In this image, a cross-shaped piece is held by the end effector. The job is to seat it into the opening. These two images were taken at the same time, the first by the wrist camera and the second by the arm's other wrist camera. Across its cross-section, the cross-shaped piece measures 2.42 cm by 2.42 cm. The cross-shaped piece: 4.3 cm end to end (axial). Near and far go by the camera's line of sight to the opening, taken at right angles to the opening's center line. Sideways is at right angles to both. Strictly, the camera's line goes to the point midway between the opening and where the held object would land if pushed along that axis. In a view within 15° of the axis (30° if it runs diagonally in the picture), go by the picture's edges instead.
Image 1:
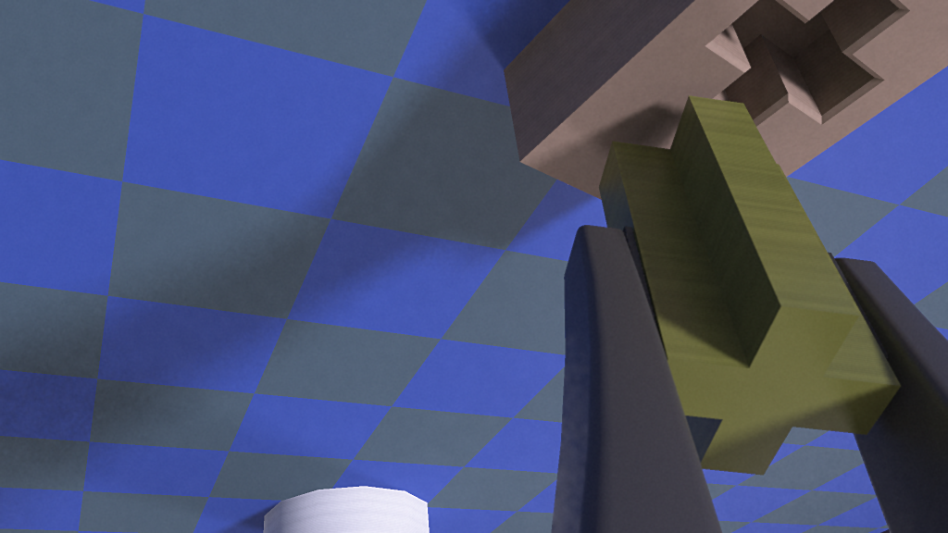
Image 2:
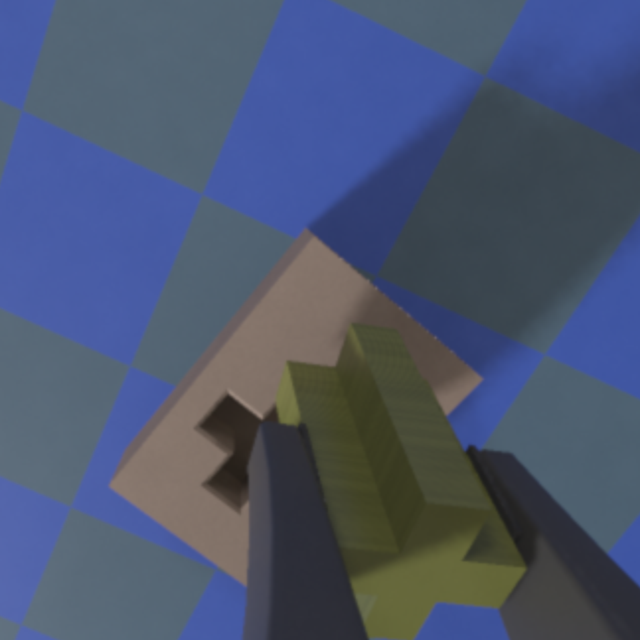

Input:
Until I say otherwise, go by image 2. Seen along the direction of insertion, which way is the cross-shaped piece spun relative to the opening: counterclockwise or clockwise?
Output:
It's spun counterclockwise.

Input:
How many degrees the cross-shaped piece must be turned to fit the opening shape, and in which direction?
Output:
28° clockwise

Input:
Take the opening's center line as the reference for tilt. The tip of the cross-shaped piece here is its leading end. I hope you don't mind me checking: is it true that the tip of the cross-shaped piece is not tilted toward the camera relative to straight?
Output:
No

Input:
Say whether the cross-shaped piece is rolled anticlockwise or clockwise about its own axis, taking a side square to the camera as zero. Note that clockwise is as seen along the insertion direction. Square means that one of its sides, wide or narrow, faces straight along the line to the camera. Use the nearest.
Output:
clockwise

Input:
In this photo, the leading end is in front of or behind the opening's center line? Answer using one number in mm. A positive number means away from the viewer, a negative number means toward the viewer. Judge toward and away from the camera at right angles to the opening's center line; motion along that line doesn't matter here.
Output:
-10.3

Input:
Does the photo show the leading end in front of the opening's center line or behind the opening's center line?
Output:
in front

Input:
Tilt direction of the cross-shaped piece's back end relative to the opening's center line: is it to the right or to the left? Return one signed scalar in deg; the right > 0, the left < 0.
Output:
+1

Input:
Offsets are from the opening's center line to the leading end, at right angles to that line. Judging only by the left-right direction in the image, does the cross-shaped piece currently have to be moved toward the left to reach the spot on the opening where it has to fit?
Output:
Yes
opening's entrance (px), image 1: (798, 63)
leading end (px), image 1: (687, 175)
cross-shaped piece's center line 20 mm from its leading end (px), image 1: (720, 262)
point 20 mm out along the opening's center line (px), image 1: (853, 175)
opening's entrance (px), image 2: (265, 451)
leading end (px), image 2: (350, 388)
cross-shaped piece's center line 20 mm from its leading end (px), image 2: (376, 462)
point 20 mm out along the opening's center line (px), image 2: (268, 497)
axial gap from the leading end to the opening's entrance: 5.8 mm
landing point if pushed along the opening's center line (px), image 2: (345, 379)
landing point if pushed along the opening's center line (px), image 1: (678, 146)

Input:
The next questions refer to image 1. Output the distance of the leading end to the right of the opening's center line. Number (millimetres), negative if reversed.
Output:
-18.7

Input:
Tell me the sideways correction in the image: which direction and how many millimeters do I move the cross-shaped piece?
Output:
Right, 18.7 mm
